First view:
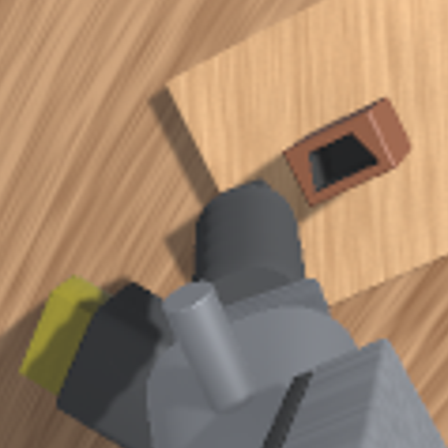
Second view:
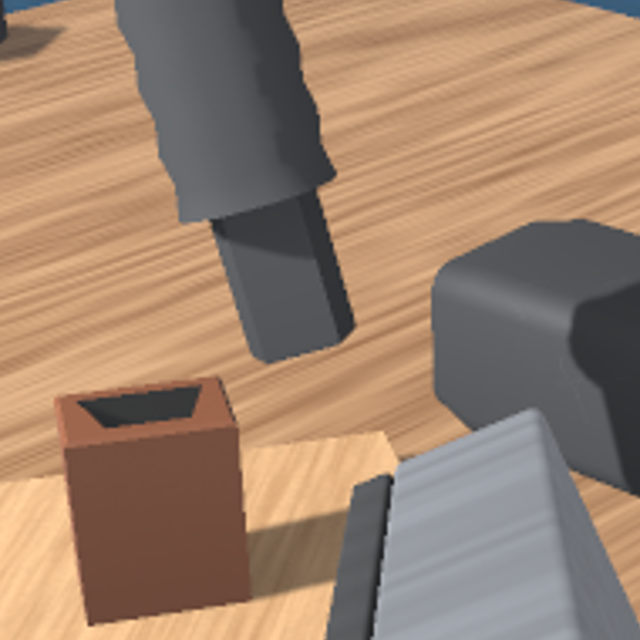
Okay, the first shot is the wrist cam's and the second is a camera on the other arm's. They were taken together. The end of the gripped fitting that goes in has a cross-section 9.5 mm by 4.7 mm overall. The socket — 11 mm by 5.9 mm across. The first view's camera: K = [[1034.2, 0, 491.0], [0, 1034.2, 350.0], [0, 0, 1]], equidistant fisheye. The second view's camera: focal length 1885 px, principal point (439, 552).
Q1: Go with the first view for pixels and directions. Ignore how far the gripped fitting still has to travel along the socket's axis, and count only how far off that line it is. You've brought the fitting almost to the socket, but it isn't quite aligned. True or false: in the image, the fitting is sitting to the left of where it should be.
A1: True

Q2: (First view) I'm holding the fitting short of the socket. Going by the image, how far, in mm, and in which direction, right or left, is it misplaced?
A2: 13.2 mm, left

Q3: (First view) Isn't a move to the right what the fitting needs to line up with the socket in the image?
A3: Yes

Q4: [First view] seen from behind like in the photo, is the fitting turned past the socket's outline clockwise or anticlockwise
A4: clockwise

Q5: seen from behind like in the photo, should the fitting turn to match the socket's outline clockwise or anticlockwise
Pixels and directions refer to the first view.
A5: anticlockwise

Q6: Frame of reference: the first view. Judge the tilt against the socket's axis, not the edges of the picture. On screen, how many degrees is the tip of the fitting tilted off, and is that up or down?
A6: 9°, up

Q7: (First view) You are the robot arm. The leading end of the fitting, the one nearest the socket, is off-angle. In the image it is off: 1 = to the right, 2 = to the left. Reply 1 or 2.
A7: 2

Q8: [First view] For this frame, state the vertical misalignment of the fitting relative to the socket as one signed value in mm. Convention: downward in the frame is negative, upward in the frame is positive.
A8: -4.7 mm

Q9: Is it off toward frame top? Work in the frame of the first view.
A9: No
